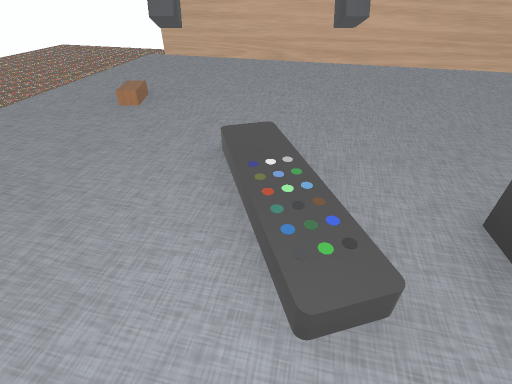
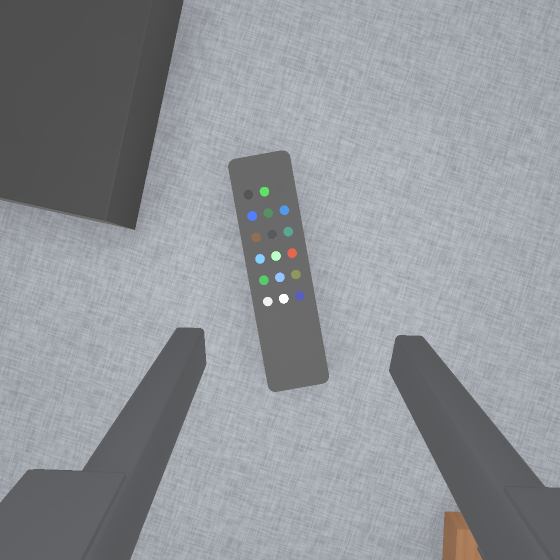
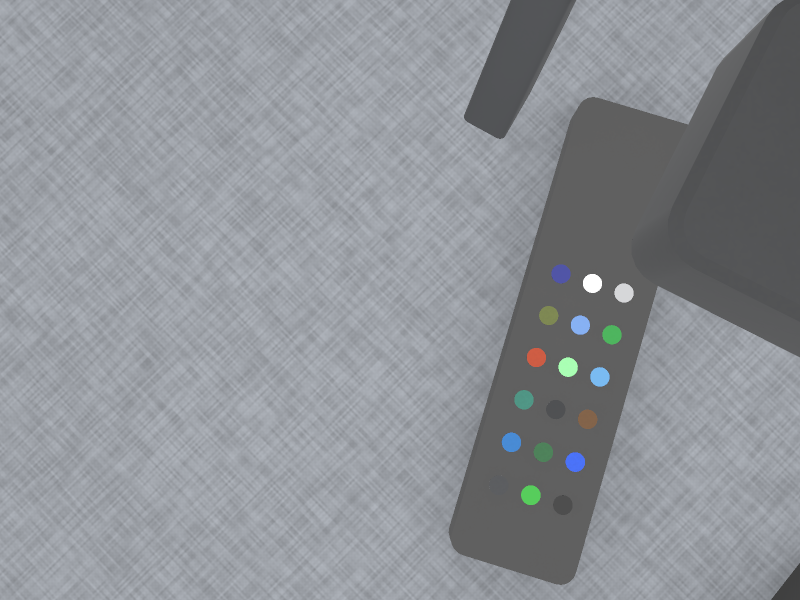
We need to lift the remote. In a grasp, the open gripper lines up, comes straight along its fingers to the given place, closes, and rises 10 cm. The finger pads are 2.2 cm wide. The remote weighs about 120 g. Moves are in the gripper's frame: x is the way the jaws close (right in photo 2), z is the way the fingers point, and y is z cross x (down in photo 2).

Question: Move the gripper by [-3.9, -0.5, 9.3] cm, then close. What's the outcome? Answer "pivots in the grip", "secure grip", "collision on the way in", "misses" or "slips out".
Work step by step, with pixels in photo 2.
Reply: Open fingertips: [184, 270] and [301, 274]
Their height above the table: 1.1 cm
Way in: a finger hits the remote at [314, 293].
Answer: collision on the way in
